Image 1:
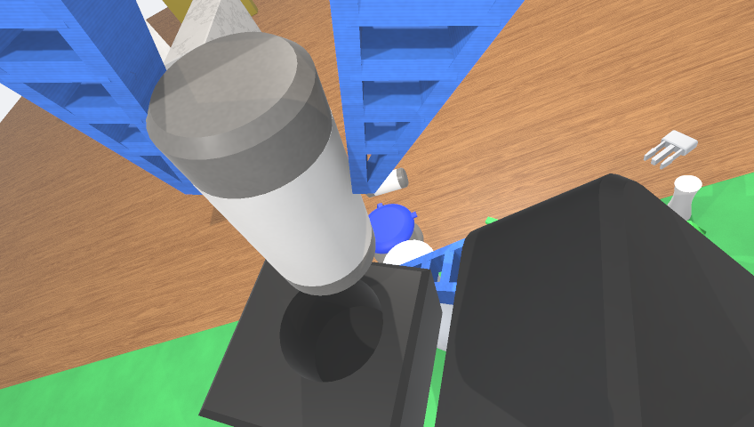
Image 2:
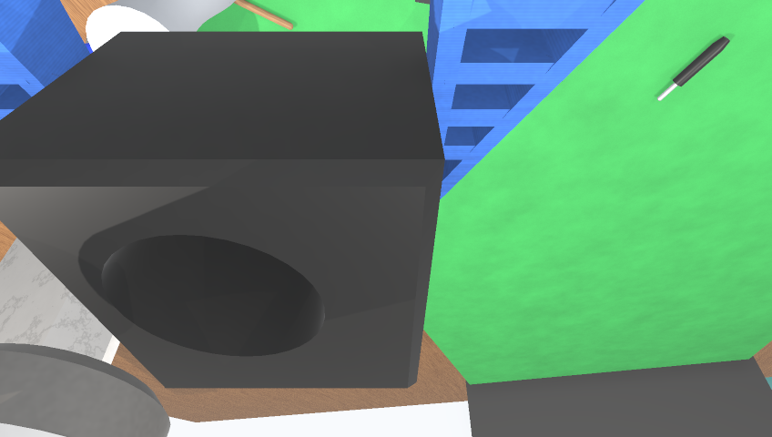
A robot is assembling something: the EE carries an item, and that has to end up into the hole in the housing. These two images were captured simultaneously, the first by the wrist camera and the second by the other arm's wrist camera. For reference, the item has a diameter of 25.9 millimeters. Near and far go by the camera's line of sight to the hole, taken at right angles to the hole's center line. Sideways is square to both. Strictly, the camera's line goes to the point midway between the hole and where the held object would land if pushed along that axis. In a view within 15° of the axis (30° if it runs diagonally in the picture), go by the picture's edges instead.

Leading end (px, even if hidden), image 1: (329, 251)
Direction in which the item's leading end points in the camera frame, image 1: [0.16, 0.50, 0.85]
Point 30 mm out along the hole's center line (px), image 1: (281, 278)
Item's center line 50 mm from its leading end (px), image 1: (241, 109)
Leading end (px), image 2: (62, 393)
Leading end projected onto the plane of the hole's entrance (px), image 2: (110, 312)
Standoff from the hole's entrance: 11.4 mm
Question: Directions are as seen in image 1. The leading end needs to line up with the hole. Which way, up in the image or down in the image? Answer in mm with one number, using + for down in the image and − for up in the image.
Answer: +15.9
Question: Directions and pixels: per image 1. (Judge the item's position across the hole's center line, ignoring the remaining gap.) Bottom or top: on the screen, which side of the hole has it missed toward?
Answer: top
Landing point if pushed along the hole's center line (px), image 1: (342, 269)
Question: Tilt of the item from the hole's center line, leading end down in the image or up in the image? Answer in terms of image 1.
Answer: Up
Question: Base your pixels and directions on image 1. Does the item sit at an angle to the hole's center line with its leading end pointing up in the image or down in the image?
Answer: Up
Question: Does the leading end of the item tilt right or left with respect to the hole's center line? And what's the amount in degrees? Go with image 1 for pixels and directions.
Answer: Left, 4°
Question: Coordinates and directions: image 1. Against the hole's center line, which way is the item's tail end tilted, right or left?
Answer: Right
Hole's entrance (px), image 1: (330, 324)
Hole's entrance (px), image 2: (219, 307)
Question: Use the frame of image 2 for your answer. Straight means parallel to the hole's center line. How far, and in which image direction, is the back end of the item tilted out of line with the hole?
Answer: 2° to the left
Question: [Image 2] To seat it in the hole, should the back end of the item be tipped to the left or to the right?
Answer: right
